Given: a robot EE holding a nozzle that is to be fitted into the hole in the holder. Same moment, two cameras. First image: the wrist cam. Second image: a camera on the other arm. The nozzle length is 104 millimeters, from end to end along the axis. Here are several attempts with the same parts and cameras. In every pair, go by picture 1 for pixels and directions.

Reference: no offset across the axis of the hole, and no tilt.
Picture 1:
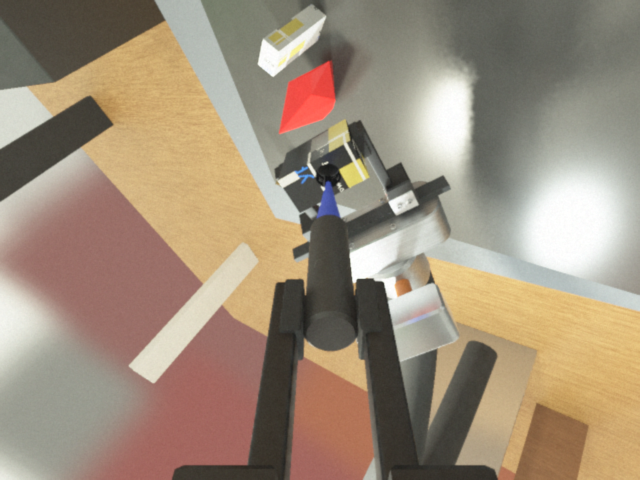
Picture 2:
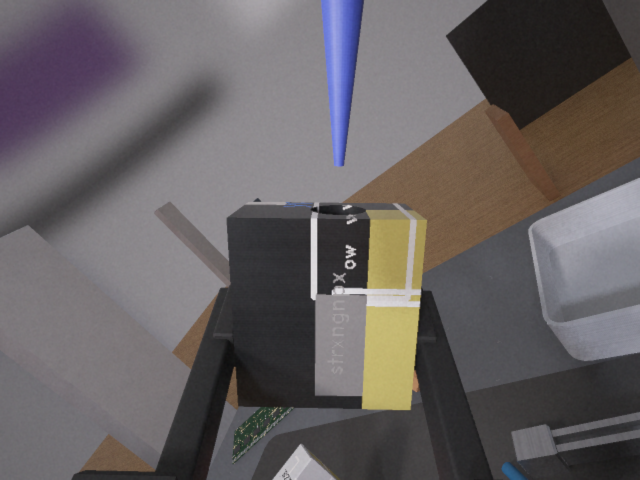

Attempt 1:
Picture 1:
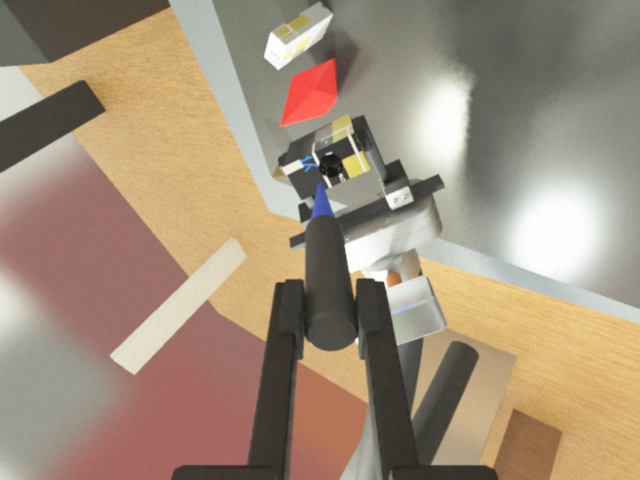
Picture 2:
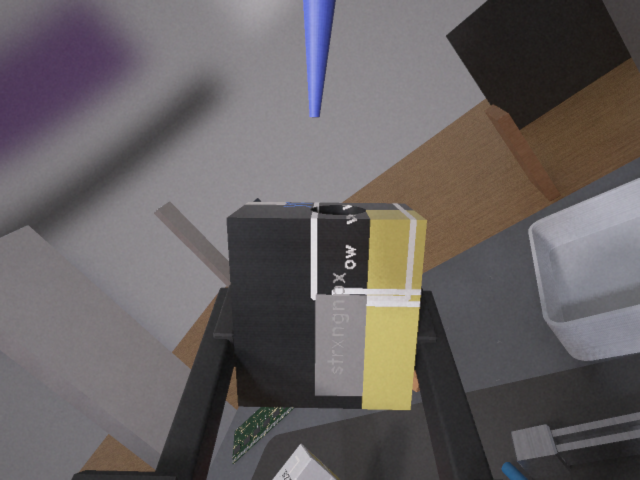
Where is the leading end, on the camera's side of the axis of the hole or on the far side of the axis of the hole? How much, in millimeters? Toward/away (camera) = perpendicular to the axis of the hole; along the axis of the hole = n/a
Far side, 2 mm
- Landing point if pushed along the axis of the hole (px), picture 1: (320, 169)
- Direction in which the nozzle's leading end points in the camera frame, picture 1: [-0.03, -0.51, 0.86]

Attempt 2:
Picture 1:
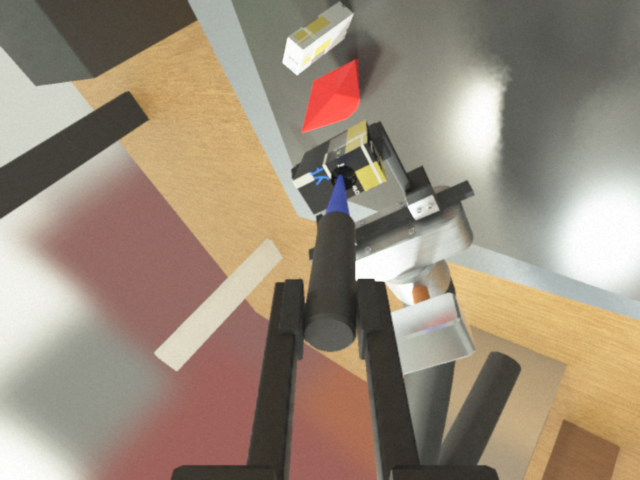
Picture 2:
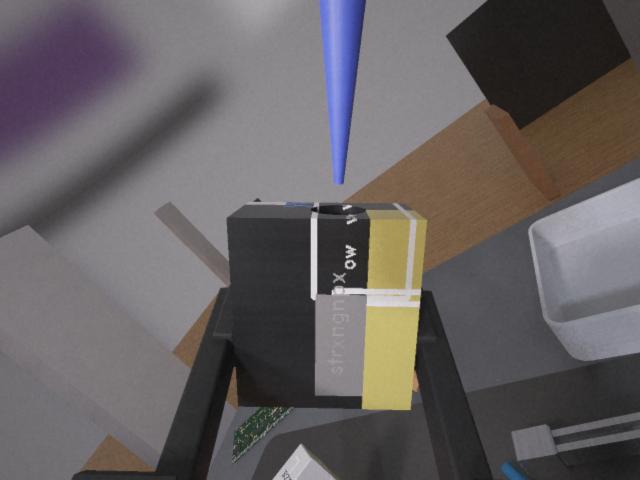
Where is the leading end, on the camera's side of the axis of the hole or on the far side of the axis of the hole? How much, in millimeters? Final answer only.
Camera's side, 3 mm
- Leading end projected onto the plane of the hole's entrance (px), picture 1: (341, 172)
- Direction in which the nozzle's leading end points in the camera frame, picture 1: [0.08, -0.55, 0.83]

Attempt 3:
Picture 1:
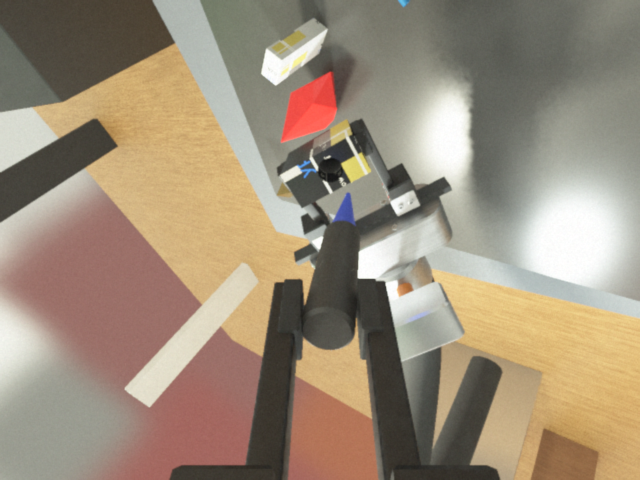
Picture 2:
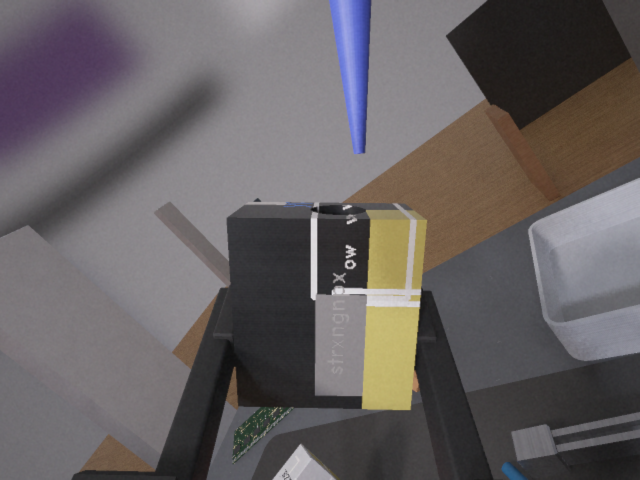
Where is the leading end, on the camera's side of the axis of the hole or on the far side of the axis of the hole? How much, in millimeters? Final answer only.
Far side, 10 mm
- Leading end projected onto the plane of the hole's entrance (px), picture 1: (346, 185)
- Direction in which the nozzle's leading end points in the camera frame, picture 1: [0.12, -0.46, 0.88]

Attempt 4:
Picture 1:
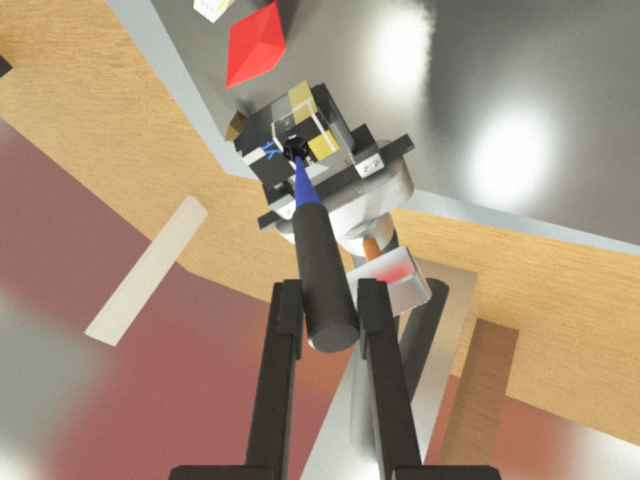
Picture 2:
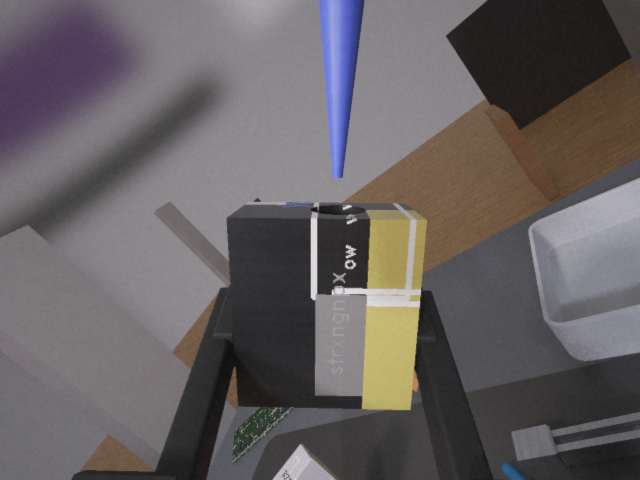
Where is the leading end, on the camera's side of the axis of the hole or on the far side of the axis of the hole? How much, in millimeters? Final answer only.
Far side, 1 mm
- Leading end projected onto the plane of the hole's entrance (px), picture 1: (296, 151)
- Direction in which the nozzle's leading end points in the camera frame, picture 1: [-0.14, -0.64, 0.76]

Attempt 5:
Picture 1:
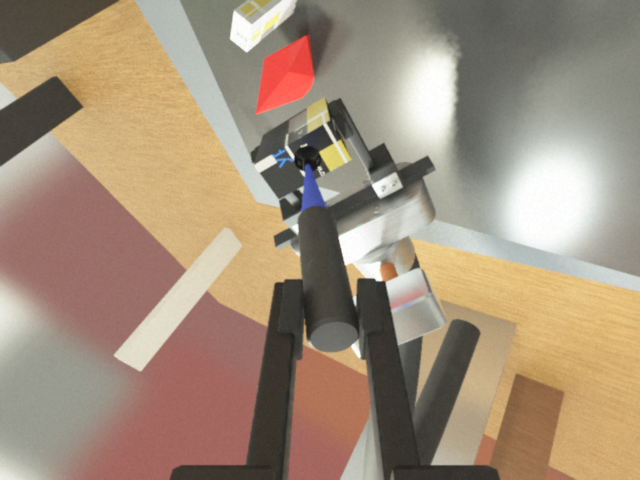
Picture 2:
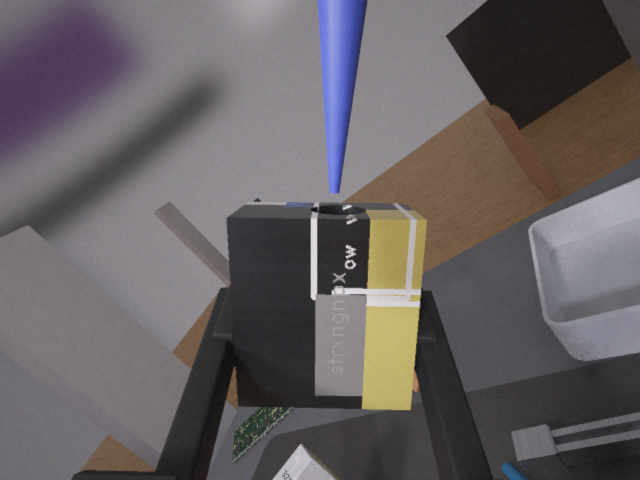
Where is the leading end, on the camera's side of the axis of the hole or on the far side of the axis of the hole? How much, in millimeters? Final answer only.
Far side, 2 mm
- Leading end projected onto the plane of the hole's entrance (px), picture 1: (307, 163)
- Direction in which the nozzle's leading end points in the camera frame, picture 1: [-0.10, -0.60, 0.79]
